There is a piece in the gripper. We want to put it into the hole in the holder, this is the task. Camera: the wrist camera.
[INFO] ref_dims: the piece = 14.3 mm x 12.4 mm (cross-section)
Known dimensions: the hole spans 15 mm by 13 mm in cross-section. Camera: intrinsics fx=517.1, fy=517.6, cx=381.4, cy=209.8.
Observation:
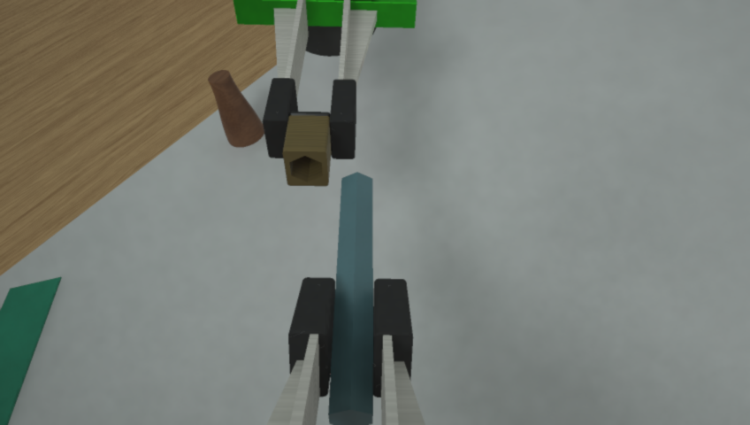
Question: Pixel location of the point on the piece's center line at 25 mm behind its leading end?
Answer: (356, 232)

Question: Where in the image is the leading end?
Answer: (357, 184)

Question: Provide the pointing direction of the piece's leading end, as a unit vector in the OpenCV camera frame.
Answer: [-0.01, -0.74, 0.67]

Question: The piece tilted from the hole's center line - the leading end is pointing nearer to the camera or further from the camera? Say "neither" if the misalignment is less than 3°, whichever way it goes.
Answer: neither

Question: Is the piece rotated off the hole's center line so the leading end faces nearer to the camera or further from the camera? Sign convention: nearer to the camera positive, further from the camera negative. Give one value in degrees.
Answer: 0.0

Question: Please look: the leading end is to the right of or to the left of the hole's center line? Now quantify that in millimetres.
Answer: 21.0 mm right

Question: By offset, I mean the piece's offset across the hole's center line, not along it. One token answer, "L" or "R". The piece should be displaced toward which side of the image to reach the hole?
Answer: L

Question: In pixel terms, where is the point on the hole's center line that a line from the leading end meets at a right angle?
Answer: (304, 181)

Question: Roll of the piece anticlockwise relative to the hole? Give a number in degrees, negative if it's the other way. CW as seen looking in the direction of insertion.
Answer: 0.0

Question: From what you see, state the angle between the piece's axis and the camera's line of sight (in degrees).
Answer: 45.2

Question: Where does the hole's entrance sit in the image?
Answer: (306, 169)

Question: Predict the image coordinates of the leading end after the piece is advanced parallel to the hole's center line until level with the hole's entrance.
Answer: (357, 172)
